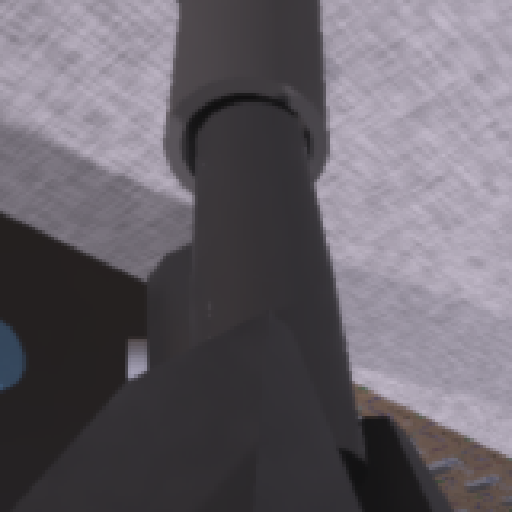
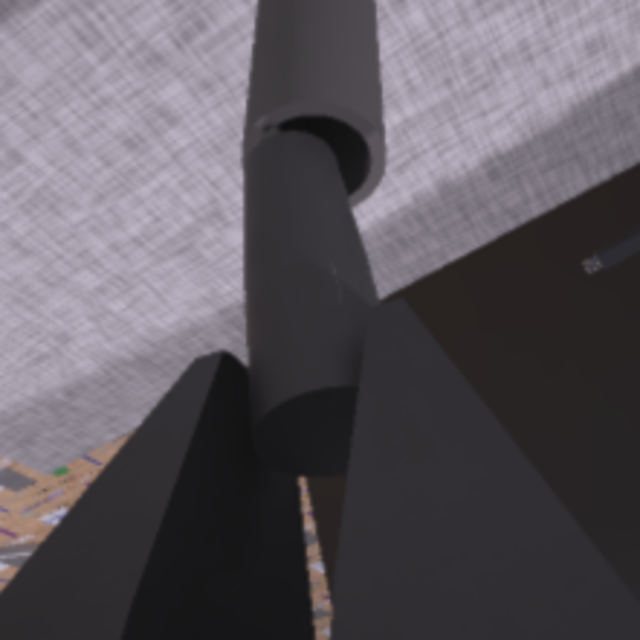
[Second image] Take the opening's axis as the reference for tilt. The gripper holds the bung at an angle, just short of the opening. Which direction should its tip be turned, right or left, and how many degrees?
Right, 7 degrees
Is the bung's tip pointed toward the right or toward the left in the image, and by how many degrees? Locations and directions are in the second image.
Toward the left, 7°
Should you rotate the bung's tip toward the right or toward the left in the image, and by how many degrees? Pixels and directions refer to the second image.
Toward the right, 7°
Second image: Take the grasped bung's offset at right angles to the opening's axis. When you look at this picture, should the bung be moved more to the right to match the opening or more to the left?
right
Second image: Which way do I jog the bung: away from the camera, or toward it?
away
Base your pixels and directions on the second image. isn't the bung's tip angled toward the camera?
no
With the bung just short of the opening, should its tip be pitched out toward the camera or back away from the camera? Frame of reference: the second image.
Out toward the camera
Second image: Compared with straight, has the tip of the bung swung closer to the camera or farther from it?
farther
